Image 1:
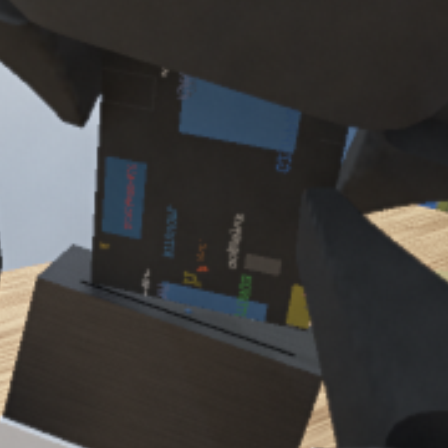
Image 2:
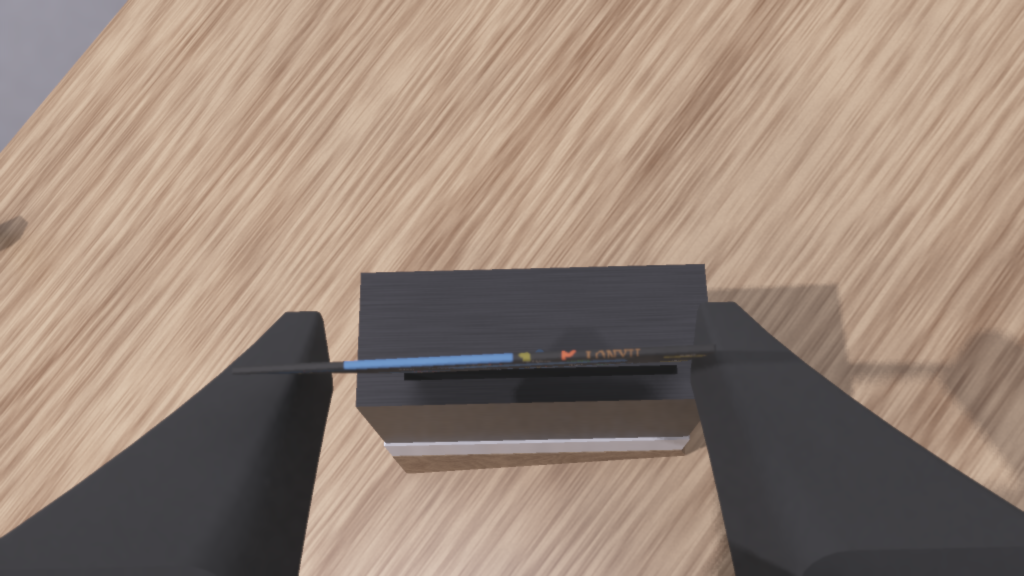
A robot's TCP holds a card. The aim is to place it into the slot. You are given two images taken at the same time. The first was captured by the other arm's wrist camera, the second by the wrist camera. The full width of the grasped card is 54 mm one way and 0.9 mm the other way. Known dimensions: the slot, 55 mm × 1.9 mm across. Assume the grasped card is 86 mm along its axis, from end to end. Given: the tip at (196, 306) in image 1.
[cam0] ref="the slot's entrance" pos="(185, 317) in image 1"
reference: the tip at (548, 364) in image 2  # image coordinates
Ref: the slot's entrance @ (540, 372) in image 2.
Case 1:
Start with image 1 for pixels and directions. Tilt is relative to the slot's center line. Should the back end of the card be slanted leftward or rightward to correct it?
It should be slanted rightward.
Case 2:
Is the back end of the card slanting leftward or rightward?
It slants leftward.
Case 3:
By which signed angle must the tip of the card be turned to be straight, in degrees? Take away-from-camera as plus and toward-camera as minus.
-14°
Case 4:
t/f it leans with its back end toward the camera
true
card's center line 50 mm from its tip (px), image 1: (220, 117)
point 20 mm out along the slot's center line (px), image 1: (208, 242)
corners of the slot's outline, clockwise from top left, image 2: (406, 371), (674, 364), (675, 374), (406, 380)
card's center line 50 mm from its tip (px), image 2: (512, 362)
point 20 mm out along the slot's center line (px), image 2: (540, 344)
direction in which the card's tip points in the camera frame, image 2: [0.14, 0.09, 0.99]
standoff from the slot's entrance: 3.5 mm
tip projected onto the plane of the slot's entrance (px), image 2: (548, 369)
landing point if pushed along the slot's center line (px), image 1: (192, 318)
